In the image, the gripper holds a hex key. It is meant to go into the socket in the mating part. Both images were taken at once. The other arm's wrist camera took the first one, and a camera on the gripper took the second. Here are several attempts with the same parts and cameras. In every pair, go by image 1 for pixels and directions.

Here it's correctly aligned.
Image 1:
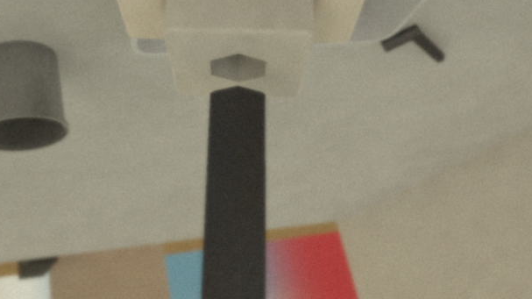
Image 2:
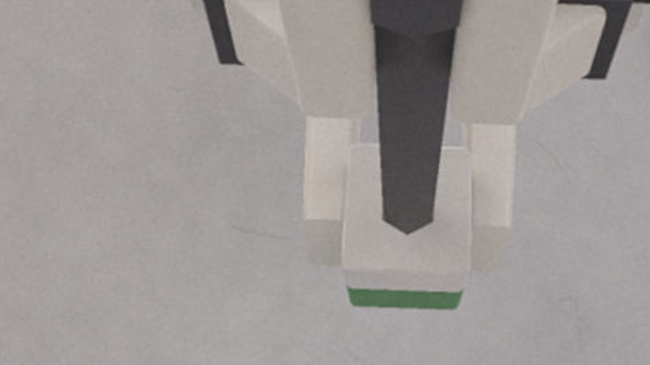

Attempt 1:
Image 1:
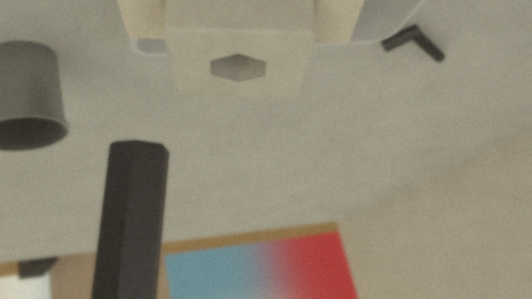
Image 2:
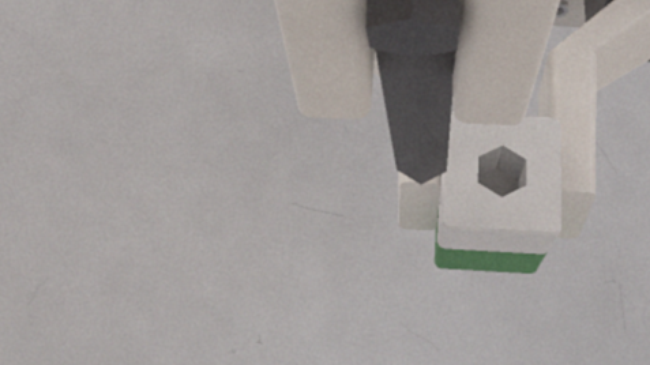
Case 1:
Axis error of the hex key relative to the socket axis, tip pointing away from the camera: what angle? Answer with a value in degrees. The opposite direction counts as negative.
-9

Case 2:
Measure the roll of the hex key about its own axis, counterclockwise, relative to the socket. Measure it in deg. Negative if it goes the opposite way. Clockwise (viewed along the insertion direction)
1

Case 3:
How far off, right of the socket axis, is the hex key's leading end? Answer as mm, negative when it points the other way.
-12

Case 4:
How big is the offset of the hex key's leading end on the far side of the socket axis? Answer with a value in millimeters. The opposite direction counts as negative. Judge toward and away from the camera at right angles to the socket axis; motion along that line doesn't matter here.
4
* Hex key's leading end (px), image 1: (140, 144)
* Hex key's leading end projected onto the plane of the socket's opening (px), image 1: (147, 75)
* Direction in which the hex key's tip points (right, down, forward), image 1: [0.05, -0.95, 0.30]
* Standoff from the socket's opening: 10 mm

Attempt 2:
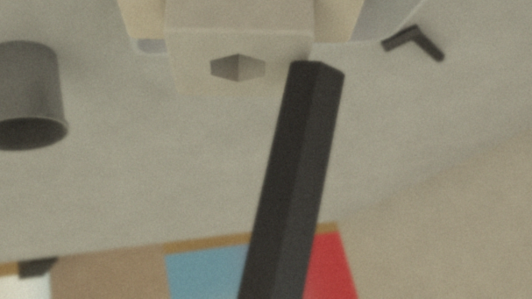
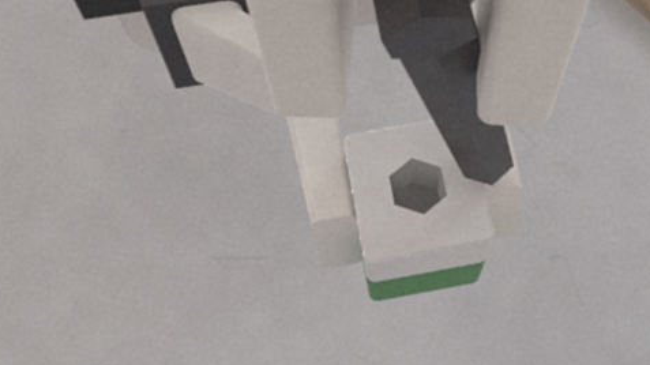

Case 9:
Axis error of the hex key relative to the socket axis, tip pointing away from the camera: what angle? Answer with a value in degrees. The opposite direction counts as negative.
-5

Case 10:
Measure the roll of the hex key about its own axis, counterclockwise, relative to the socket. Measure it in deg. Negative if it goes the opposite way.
0

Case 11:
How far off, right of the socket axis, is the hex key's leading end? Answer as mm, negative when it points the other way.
10

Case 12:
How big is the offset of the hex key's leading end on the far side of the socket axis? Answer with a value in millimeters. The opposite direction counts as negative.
-1
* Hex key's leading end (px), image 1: (316, 70)
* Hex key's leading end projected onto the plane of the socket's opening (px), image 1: (316, 64)
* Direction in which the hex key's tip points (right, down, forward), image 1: [0.24, -0.91, 0.33]
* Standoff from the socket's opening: 1 mm

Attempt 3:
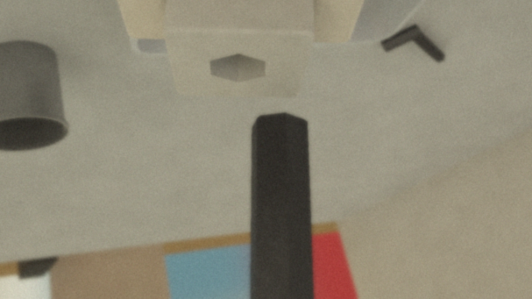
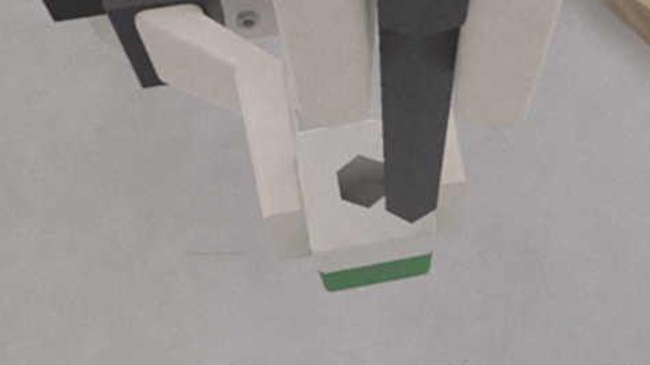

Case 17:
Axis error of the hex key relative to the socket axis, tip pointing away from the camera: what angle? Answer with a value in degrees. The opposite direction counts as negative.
0

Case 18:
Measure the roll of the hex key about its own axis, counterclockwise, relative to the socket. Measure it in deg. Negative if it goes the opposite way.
-9

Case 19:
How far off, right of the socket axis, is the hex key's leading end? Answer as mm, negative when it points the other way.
6

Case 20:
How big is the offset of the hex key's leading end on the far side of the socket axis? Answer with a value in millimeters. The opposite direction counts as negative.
6
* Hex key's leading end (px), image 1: (279, 121)
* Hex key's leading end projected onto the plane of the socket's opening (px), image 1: (278, 86)
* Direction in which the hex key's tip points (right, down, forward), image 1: [0.02, -0.90, 0.43]
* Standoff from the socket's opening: 5 mm

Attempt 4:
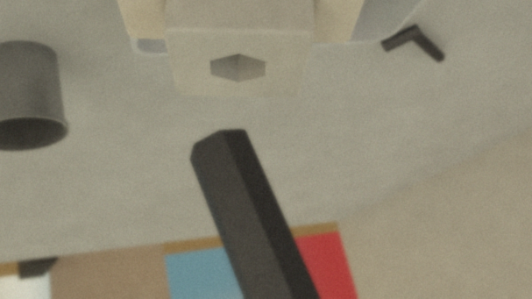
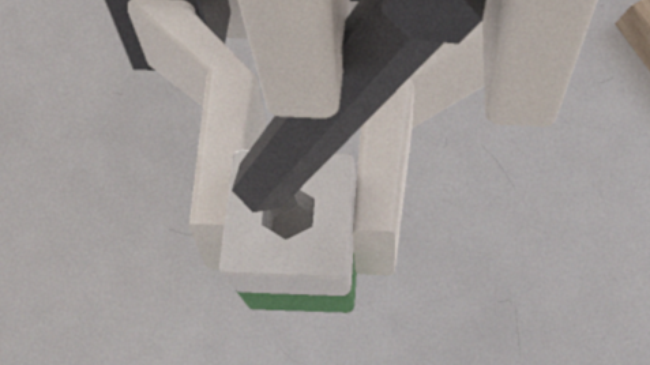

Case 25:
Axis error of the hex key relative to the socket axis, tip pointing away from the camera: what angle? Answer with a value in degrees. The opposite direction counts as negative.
1

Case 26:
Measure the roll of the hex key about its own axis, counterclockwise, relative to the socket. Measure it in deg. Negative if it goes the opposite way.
-10

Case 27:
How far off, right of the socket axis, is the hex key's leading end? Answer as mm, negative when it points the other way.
-3
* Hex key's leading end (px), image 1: (215, 141)
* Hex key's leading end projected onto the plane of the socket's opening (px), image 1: (218, 68)
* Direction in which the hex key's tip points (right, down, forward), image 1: [-0.39, -0.83, 0.40]
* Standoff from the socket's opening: 10 mm
